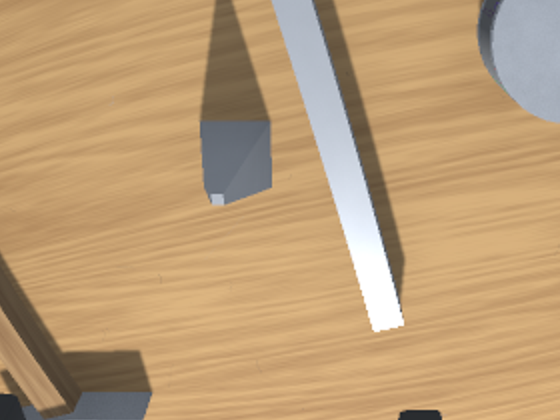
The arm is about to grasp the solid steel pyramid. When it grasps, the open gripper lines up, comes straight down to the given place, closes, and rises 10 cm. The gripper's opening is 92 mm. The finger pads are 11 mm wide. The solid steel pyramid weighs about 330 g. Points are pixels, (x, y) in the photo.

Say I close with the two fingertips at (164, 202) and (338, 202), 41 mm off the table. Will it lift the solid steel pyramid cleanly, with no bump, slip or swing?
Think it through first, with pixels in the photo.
Way in: clear.
The fingers overlap it by 13 mm from their tips.
Width at the pads: 18 mm
Once gripped, the pads press on it about 15° from head-on.
Weight: about 330 g
Center of mass: (231, 166), 8 mm horizontally from the middle of where it's gripped
The pads can hold that.
Answer: Yes
